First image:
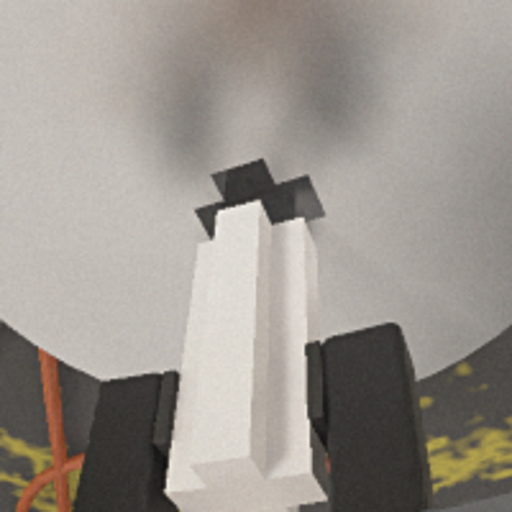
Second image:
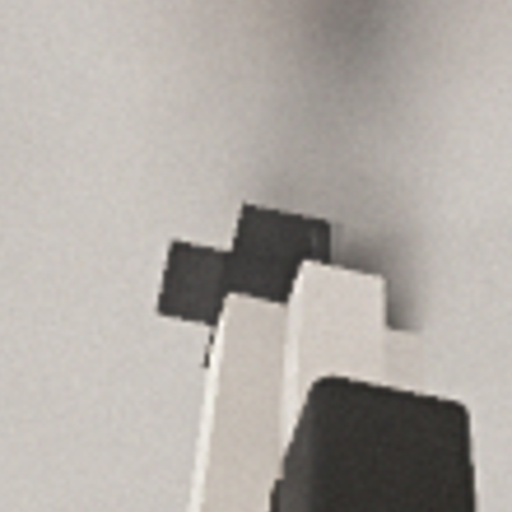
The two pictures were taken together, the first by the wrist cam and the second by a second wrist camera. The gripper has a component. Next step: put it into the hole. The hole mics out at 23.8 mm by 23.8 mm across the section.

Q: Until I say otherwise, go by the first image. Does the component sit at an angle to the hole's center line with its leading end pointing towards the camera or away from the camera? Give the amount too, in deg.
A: 0°
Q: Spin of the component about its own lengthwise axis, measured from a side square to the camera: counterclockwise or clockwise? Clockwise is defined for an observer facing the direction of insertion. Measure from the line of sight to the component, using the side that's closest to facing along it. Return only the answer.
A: counterclockwise
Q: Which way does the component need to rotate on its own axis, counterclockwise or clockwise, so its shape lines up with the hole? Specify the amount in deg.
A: 2° counterclockwise
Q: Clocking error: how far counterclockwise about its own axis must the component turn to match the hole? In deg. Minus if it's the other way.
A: +2
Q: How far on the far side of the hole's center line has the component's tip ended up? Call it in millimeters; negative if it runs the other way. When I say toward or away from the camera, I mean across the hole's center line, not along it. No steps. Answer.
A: +7
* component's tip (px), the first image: (257, 246)
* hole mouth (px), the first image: (260, 213)
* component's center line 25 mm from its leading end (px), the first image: (253, 340)
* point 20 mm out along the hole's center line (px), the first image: (257, 283)
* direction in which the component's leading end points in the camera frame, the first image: [0.02, -0.46, 0.89]
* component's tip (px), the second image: (316, 343)
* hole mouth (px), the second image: (270, 299)
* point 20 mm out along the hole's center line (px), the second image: (258, 427)
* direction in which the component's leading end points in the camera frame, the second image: [0.02, -0.46, 0.89]
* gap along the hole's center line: 3 mm
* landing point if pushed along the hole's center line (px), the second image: (317, 328)
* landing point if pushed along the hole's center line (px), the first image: (257, 238)
